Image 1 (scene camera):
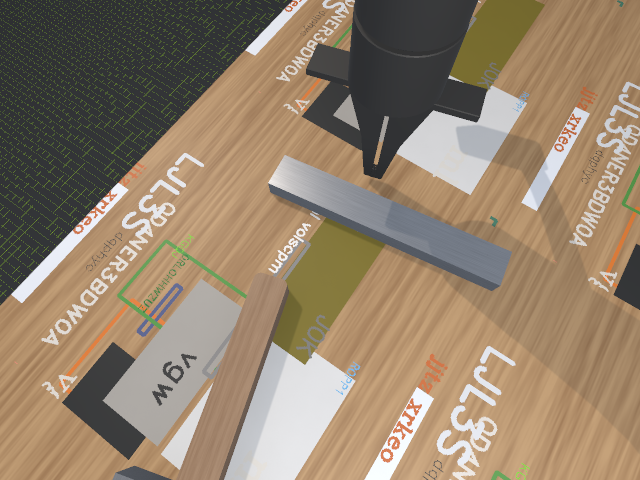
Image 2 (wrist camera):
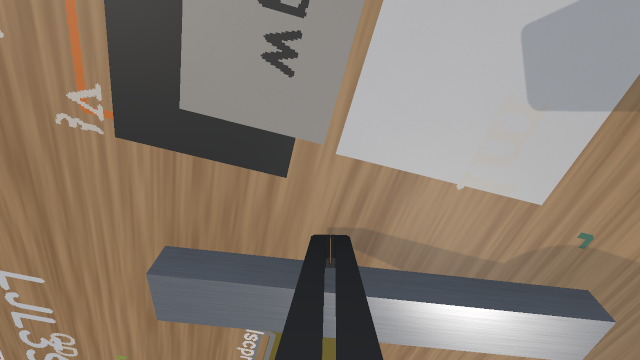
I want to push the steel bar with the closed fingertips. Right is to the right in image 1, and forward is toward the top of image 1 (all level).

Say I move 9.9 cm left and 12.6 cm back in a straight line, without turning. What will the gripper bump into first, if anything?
The steel bar
